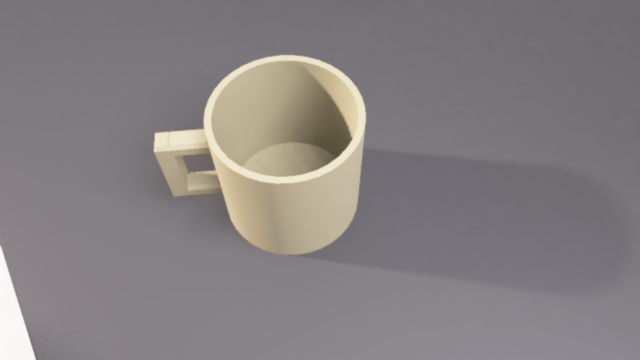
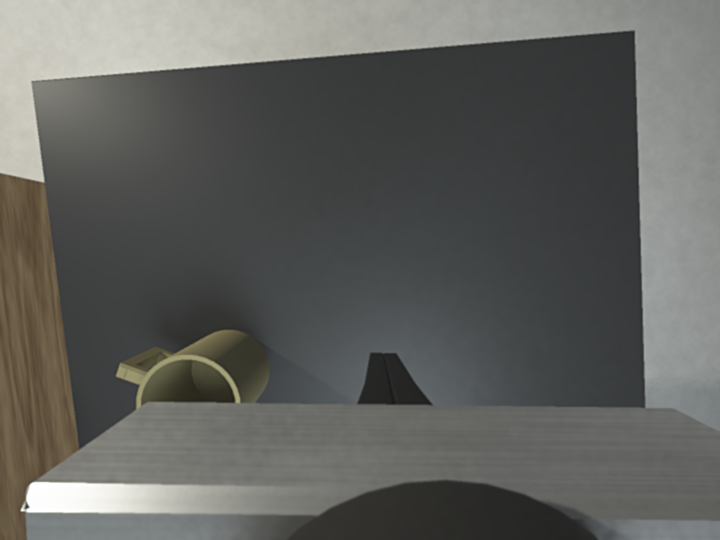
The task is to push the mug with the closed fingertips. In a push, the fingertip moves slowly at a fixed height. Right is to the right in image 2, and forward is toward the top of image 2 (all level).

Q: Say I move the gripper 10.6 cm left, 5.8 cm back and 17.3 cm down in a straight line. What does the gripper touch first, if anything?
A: The mug
